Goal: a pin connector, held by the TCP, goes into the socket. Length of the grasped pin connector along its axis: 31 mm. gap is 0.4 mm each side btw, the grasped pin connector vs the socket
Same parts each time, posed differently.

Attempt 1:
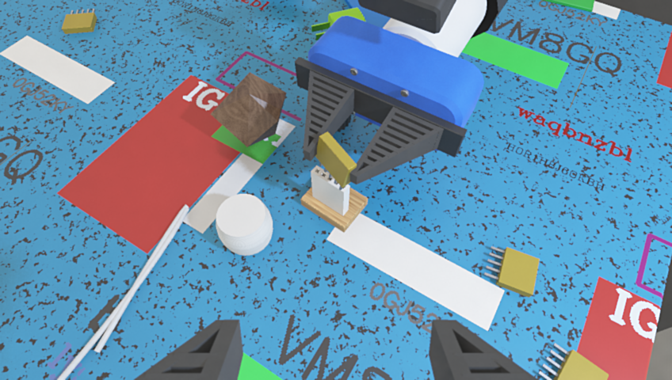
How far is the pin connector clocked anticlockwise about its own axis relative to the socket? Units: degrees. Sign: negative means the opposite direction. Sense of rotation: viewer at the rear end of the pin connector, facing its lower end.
-15
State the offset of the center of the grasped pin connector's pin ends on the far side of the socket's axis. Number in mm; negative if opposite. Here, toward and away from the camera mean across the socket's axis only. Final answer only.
-3.6
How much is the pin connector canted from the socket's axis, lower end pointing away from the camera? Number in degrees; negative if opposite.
4
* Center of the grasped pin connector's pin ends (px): (330, 177)
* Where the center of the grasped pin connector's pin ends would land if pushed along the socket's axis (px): (330, 183)

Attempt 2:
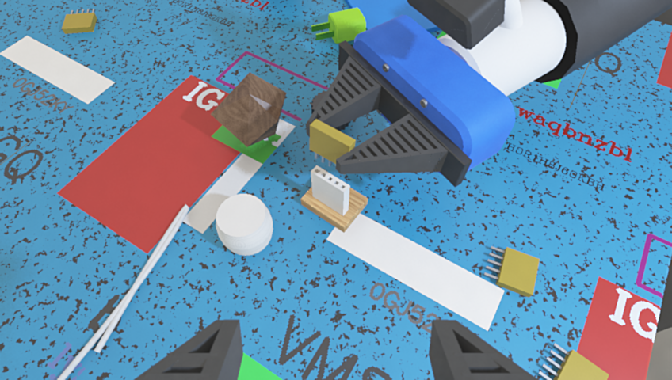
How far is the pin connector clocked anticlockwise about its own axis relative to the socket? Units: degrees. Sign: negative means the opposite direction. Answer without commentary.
3
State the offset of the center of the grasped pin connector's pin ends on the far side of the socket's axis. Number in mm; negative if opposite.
-0.2
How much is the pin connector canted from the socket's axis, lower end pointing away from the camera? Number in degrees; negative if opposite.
-2
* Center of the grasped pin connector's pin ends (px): (330, 165)
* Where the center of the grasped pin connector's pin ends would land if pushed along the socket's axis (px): (330, 178)

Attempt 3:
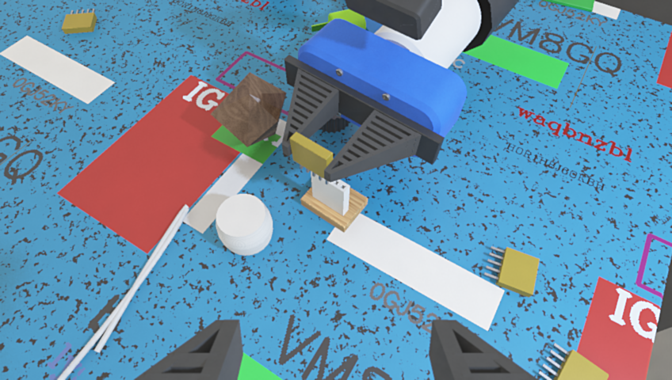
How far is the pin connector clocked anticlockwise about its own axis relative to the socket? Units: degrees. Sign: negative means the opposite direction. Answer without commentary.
0
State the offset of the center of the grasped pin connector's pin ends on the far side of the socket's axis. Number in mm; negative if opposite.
-0.9
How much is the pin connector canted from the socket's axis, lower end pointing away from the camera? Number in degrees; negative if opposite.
0
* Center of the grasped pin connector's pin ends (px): (314, 175)
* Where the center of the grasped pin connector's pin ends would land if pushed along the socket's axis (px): (314, 180)

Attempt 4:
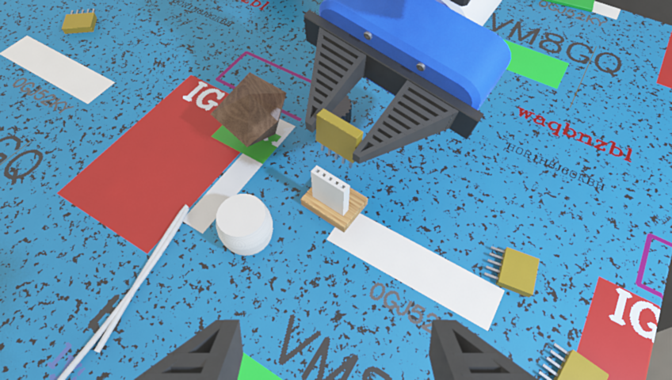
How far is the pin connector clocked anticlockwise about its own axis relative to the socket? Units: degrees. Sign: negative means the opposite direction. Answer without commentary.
0
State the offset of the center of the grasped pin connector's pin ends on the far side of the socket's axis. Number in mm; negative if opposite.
-2.1
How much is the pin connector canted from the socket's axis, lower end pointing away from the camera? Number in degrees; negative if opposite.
-2
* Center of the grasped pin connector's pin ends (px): (336, 158)
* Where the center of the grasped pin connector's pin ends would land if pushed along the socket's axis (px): (336, 181)

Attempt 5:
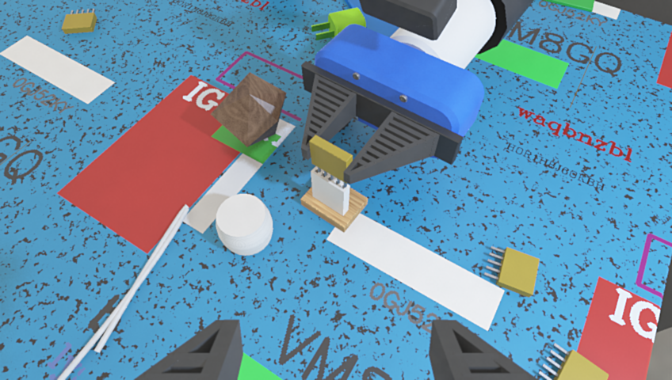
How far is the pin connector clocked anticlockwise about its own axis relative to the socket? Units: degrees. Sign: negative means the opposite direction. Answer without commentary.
0
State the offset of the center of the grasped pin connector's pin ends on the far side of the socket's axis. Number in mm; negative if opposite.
-2.1
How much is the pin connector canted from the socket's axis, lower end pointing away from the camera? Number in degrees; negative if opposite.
-2
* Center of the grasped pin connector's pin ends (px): (332, 178)
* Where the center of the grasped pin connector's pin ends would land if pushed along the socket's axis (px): (332, 181)

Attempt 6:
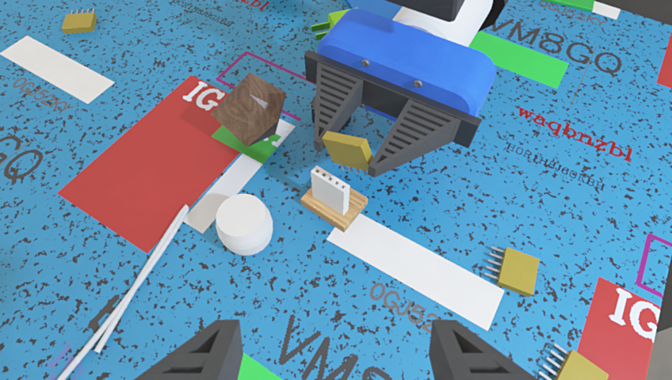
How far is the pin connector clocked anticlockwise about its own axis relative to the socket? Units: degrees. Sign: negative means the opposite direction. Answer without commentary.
6
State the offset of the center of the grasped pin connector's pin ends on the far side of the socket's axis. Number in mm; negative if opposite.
-4.5
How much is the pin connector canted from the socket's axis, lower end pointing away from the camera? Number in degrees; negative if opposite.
-6
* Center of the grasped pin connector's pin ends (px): (358, 173)
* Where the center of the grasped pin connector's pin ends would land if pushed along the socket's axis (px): (357, 185)
